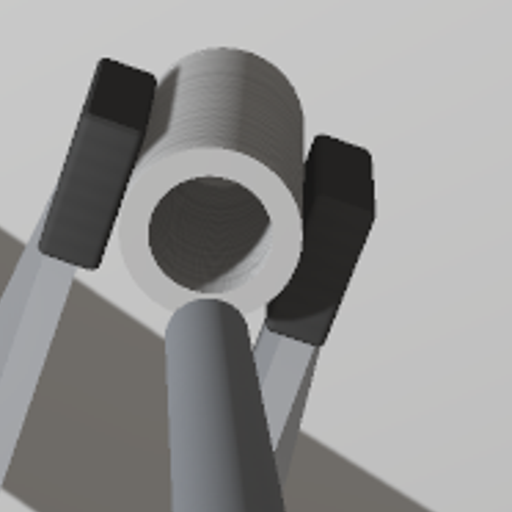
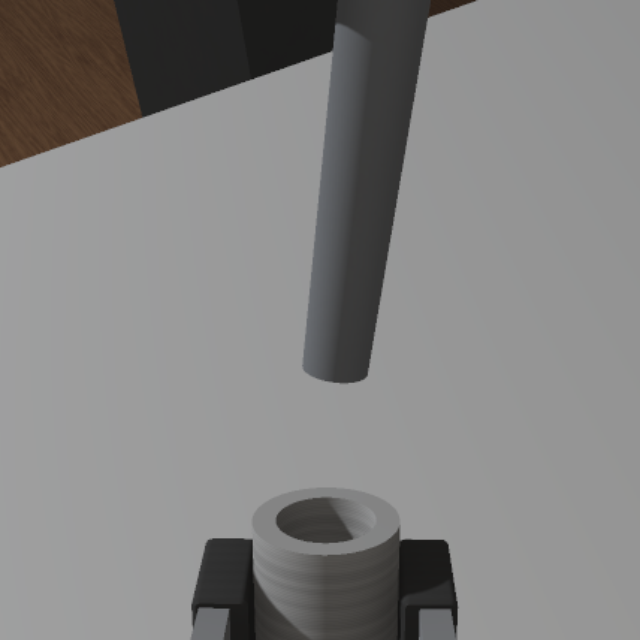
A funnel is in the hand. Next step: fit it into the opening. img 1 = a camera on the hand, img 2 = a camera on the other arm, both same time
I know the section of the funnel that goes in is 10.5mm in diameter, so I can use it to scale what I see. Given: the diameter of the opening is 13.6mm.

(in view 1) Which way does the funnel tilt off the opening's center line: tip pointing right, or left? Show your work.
Tip at [207, 335]
30 mm back along its center line: [226, 495]
If it were straight, that would be at [191, 472]
The difference has a component of 37.6 px right
At about 11.29 px/mm, that's 37.6 / 11.29 = 3.3 mm
Its tail end leans asin(3.3 / 30) = 6° that way, so its tip points left
So: Left

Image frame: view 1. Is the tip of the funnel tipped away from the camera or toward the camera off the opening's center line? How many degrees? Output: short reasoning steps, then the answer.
If it were straight, the funnel would be seen about 24° from end-on
It's seen about 28° from end-on
Its tail end leans 28 - 24 = 4° away from the camera, so its tip points toward the camera
So: 4 deg toward

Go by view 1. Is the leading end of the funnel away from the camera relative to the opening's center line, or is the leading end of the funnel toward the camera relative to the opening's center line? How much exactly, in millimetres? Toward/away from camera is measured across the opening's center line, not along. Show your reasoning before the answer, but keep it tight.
View 1: tip at [207, 335], opening at [210, 235]
View 2: tip at [335, 369], opening at [326, 519]
Let g be the gap along the axis, d the offset away from view 1's camera, and s the offset to the right in view 1
s ≈ 0.8 mm
In view 1 it looks 10.0 mm out along the axis: 0.36 g + 0.93 d = 10.0
In view 2 it looks 19.0 mm out along the axis: 0.89 g - 0.44 d + 0.09 s = 19.0
Solving: g = 22.3 mm, d = 2.1 mm
So: 2.1 mm away
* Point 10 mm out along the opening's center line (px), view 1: [206, 269]
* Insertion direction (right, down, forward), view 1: [0.01, -0.41, 0.91]
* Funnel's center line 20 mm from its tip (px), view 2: [355, 217]
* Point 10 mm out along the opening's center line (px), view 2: [325, 451]
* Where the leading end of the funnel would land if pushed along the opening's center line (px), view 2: [335, 525]
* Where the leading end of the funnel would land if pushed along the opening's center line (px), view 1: [216, 253]
